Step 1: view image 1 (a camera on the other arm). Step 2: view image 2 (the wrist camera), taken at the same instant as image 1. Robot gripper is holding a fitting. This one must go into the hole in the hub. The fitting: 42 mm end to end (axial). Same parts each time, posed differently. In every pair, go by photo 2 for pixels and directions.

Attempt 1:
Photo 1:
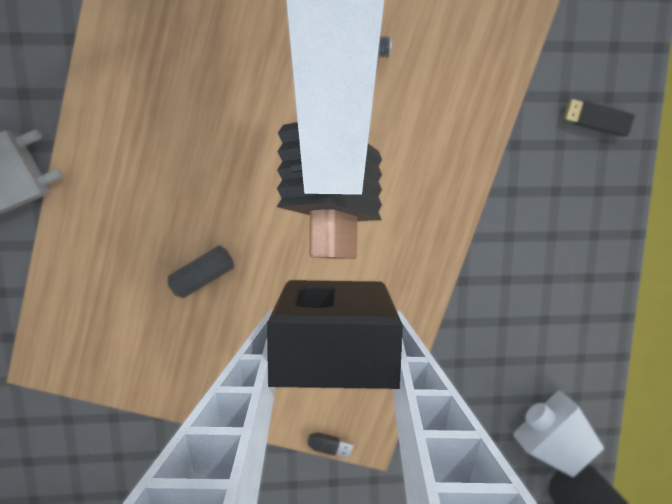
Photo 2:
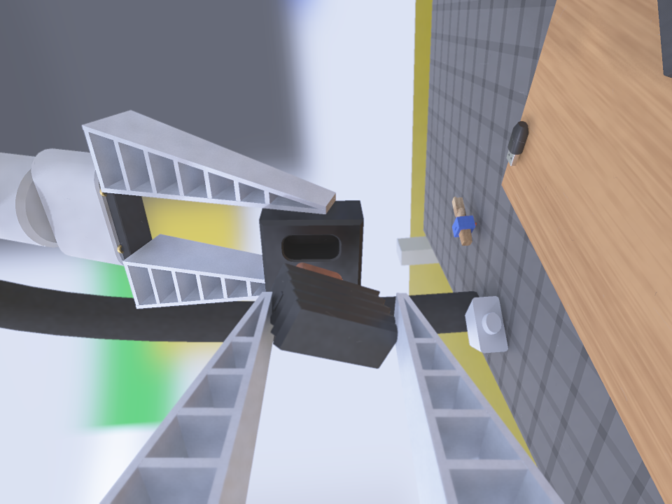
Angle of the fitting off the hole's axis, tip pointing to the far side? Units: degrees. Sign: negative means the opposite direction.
+1
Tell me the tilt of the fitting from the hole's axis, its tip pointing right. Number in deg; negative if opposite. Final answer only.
-13
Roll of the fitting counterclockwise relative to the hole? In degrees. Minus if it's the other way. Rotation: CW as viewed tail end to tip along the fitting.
-27
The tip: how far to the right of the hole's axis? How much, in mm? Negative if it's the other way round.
+2.2

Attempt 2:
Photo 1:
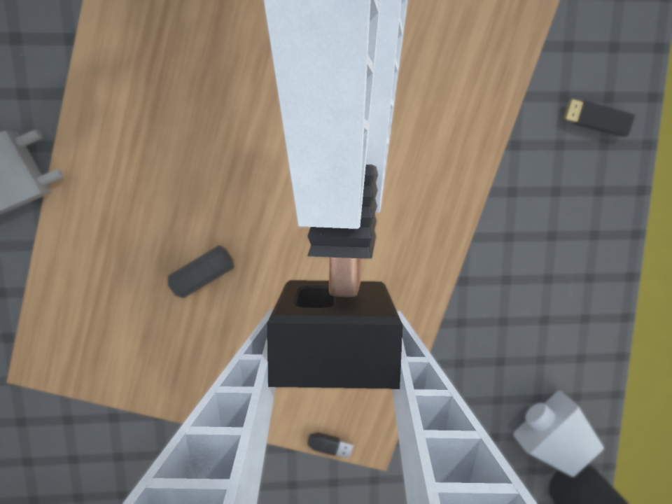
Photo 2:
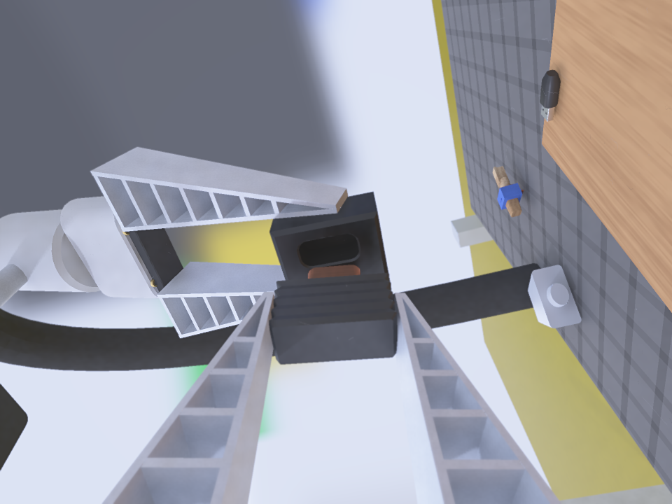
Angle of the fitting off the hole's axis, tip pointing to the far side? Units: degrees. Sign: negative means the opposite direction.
0
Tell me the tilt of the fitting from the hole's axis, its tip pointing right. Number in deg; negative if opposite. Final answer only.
0
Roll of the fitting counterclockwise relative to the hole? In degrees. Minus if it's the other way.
-7
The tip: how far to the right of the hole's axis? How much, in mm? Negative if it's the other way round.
+2.5

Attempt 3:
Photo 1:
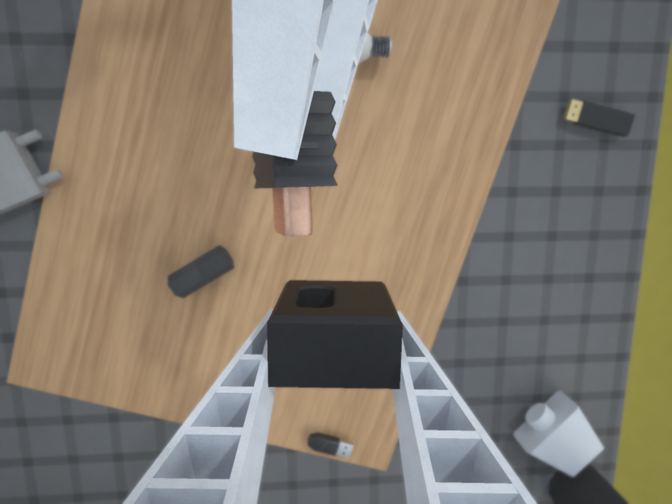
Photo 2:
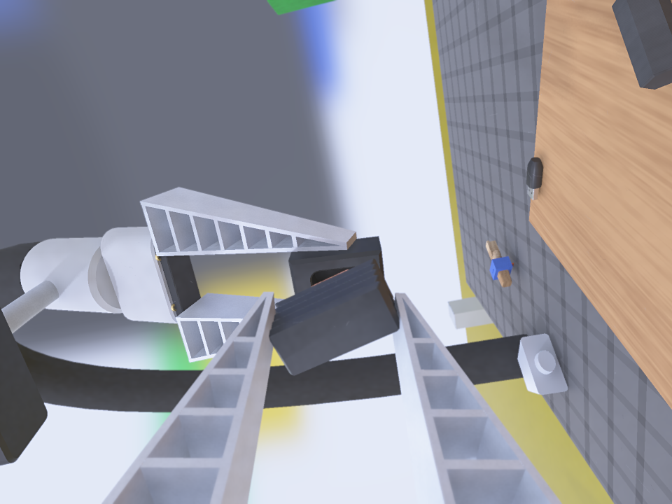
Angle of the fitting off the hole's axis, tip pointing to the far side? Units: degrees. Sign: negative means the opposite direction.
+3
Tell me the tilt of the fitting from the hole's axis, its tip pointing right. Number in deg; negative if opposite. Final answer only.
-1
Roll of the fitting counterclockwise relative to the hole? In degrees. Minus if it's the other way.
+18
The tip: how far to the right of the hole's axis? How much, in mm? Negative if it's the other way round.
-1.3

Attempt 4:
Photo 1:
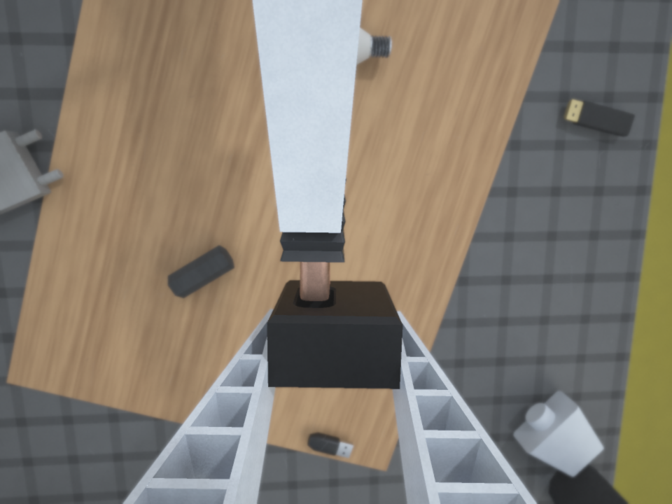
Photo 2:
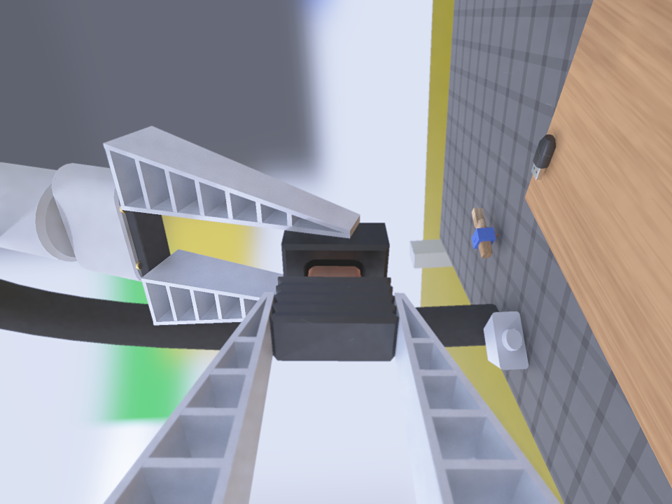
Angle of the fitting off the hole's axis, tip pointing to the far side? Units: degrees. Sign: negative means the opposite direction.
0
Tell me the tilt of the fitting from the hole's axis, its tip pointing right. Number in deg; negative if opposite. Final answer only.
0
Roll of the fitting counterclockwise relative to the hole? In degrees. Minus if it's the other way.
0
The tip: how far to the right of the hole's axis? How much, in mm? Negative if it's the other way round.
0.0
